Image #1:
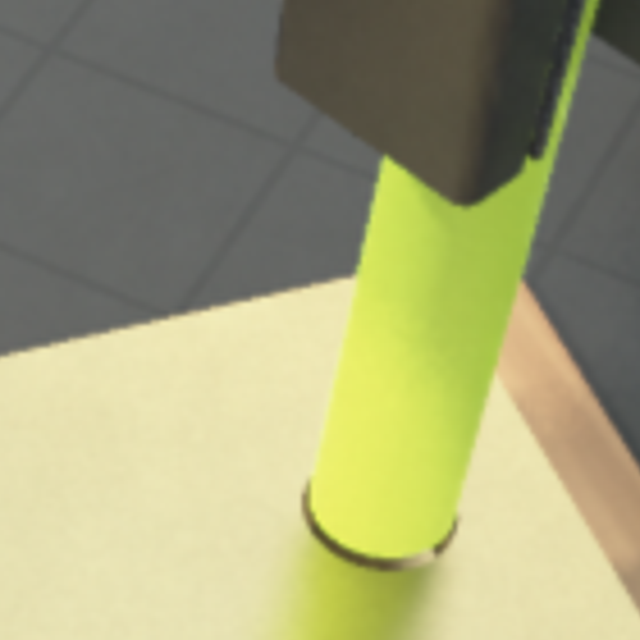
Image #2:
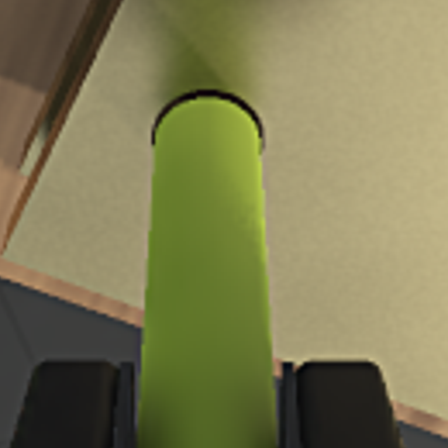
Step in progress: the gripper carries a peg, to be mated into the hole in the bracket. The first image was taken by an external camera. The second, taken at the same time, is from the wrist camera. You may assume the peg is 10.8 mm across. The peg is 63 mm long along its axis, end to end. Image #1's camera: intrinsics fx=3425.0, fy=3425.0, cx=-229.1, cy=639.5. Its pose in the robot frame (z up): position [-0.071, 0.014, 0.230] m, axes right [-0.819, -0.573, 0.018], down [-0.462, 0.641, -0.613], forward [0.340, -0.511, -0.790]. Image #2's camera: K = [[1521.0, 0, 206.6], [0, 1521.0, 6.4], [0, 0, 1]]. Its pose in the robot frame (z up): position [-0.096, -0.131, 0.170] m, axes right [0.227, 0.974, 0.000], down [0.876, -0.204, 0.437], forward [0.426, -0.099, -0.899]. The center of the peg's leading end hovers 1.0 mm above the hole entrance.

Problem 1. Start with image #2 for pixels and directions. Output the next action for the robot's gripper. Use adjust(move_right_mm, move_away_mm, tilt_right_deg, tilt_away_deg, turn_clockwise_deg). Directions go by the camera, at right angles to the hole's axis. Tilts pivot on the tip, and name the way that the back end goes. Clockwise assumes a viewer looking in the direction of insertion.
adjust(0.1, 0.0, 0, 0, 0)
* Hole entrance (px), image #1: (379, 510)
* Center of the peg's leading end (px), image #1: (383, 500)
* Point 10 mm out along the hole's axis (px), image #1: (401, 421)
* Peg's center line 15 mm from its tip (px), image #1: (416, 364)
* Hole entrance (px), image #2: (208, 138)
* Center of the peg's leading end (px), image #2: (207, 144)
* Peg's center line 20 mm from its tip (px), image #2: (207, 257)
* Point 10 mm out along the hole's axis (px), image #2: (208, 191)
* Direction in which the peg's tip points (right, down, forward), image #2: [0.00, -0.44, 0.90]
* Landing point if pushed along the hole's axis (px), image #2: (207, 138)
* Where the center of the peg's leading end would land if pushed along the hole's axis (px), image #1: (380, 509)
